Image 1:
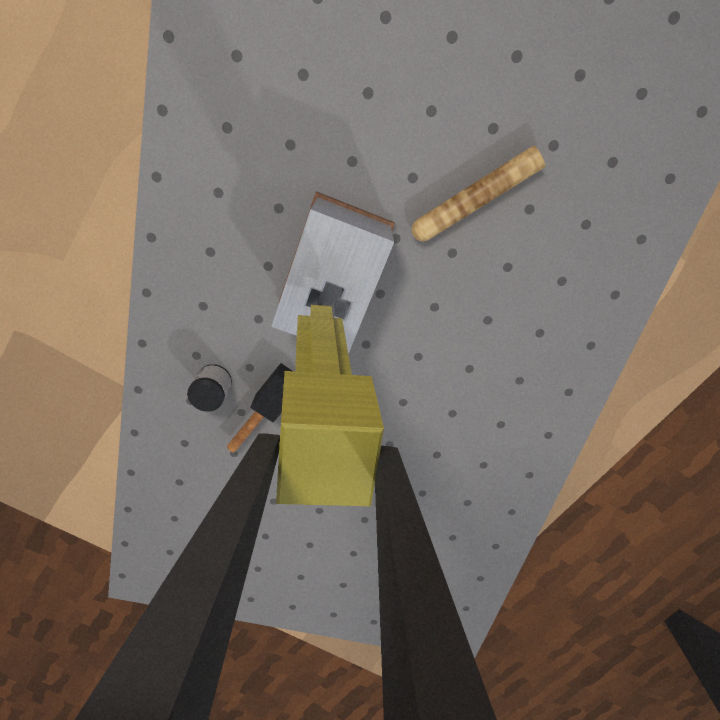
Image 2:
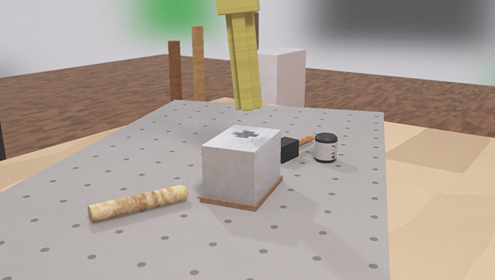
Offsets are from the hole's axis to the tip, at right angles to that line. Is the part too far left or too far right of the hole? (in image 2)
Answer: right
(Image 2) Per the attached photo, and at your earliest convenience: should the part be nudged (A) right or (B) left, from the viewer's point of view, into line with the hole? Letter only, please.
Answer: B
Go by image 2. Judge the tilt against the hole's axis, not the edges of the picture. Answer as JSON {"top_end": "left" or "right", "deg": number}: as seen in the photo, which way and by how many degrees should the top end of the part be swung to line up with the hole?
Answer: {"top_end": "right", "deg": 5.8}
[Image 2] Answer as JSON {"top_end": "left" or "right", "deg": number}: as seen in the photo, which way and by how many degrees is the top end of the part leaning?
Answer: {"top_end": "left", "deg": 5.8}
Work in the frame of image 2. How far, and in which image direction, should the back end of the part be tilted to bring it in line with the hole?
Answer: 5.8° to the right
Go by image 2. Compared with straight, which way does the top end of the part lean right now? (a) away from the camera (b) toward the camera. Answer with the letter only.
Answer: a
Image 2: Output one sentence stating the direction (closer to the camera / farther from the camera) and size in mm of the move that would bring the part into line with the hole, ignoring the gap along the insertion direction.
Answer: Move it 3.3 mm closer to the camera.
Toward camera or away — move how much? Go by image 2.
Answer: 3.3 mm toward the camera.
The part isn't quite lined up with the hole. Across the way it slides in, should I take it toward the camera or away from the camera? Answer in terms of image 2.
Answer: toward
